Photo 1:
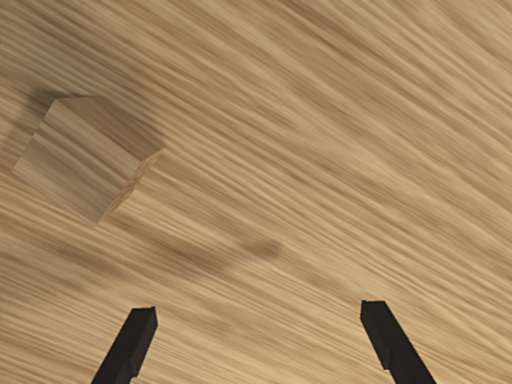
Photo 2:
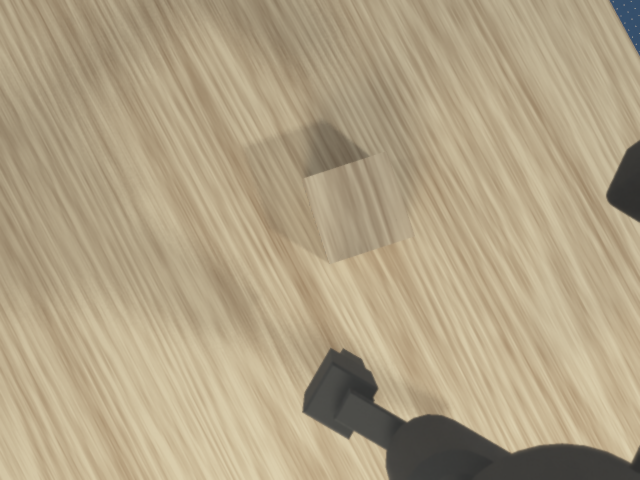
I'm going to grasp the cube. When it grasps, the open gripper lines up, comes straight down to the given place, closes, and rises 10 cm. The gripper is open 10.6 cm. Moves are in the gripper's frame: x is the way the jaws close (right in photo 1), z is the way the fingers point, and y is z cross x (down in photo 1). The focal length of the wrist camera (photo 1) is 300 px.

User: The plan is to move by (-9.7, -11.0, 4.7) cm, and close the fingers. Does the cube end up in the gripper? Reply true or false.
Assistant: false
